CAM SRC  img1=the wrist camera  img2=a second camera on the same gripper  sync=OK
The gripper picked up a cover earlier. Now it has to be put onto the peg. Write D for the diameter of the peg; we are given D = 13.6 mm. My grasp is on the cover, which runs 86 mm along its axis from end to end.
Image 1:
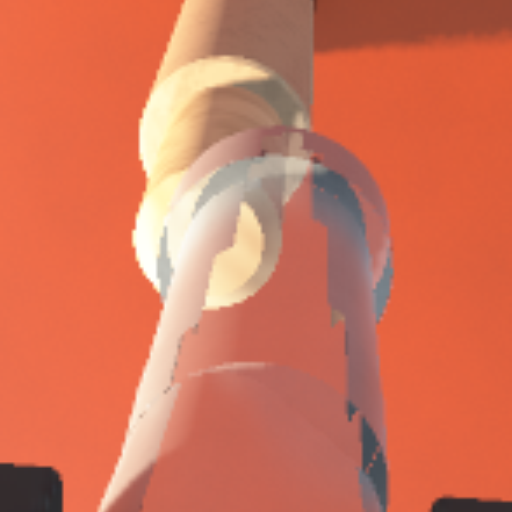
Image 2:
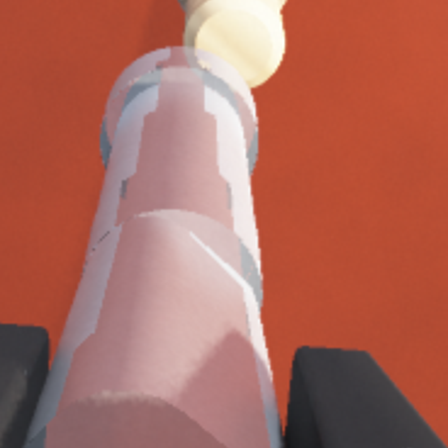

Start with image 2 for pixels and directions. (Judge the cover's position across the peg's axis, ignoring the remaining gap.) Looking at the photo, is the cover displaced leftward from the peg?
Yes

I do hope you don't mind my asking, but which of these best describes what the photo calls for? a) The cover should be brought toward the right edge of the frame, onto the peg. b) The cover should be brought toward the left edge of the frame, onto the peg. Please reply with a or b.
a

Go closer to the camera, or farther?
Closer.

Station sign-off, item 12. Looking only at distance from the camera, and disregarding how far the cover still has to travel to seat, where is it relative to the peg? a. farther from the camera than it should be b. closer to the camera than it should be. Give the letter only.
a
